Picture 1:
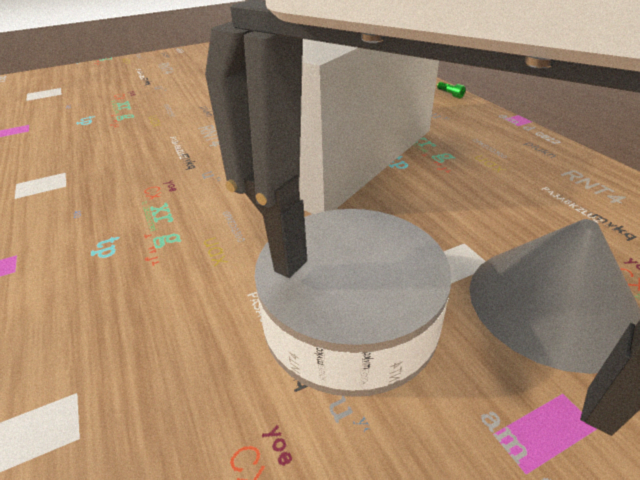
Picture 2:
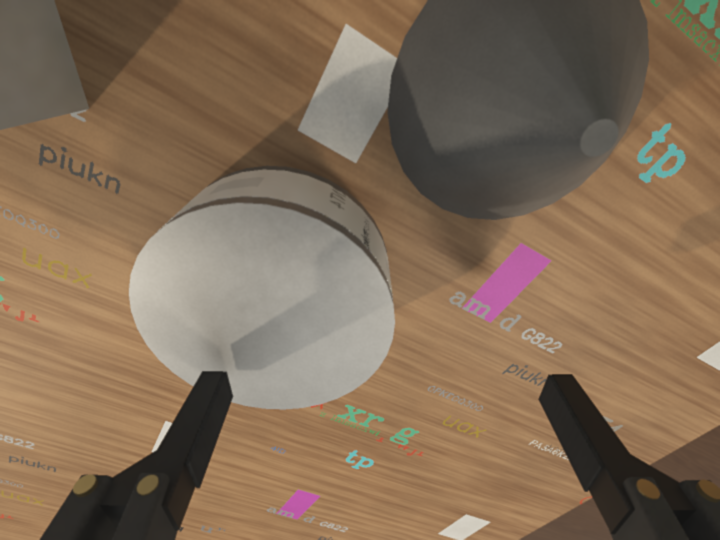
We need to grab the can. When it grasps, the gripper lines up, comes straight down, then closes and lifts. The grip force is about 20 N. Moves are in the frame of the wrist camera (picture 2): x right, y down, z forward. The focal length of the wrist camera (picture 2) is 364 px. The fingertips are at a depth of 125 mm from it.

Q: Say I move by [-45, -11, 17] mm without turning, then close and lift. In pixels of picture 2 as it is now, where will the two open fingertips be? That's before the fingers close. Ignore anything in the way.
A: [129, 342] and [404, 345]

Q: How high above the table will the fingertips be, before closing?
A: 21 mm

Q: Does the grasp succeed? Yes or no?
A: Yes
